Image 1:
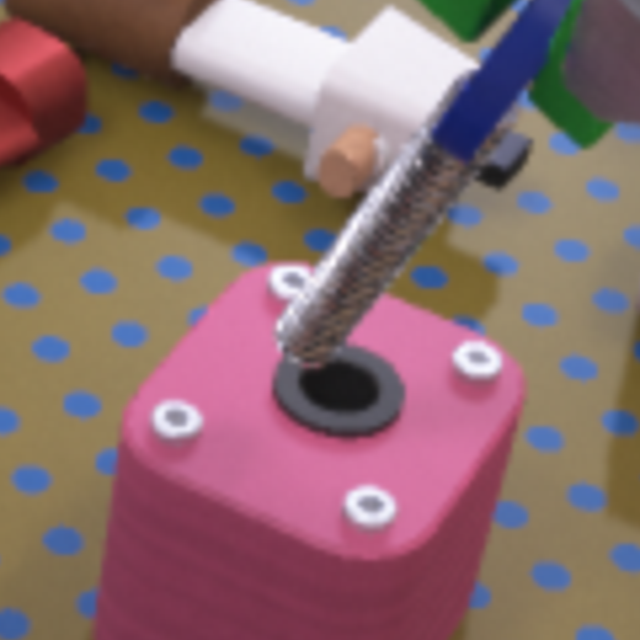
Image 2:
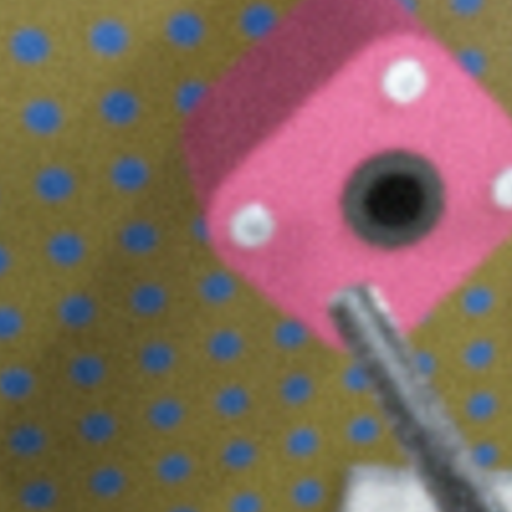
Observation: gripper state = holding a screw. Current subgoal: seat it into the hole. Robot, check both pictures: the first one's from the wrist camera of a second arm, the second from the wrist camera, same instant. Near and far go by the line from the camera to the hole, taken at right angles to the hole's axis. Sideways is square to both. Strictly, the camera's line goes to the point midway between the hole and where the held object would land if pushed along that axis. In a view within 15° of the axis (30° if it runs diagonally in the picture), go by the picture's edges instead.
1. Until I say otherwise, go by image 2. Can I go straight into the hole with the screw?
No. Swing the screw's tail end 2 deg left and 20 deg closer to the camera, pivoting on its tip. Move the screw 9 mm right and 2 mm closer to the camera. Then slide it straight in.
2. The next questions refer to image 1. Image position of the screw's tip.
(302, 340)
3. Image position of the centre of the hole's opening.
(339, 384)
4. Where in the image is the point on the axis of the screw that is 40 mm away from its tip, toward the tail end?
(520, 55)
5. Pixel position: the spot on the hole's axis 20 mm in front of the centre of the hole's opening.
(374, 213)
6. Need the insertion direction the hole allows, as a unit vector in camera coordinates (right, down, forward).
[-0.08, 0.74, 0.67]
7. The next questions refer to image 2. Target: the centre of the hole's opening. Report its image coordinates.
(395, 202)
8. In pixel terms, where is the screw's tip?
(351, 301)
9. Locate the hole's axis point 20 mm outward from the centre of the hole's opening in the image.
(442, 279)
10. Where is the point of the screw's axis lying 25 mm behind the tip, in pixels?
(450, 475)
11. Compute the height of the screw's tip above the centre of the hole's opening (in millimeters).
12 mm
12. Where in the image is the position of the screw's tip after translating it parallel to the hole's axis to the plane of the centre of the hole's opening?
(330, 254)
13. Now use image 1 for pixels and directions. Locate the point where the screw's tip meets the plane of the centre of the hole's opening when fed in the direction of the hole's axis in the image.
(284, 439)
